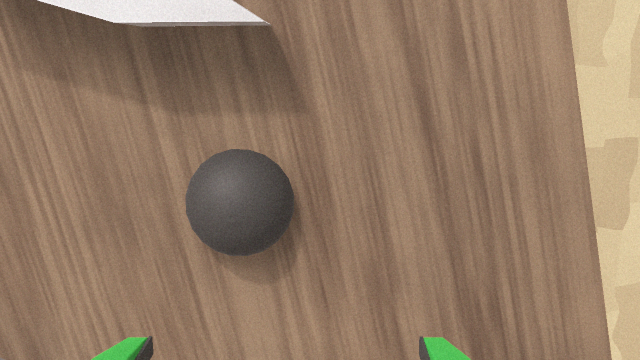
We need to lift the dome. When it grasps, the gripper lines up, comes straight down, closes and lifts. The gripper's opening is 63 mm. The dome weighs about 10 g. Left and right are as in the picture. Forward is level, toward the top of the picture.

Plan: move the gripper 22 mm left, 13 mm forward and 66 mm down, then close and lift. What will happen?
It slips out of the fingers as they lift.

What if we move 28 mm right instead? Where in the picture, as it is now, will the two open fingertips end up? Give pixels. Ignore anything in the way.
(272, 345) and (539, 345)

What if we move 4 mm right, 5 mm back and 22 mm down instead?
(192, 321) and (419, 321)

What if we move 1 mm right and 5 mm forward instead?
(157, 327) and (425, 327)

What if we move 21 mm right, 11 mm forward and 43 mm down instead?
(259, 242) and (465, 241)
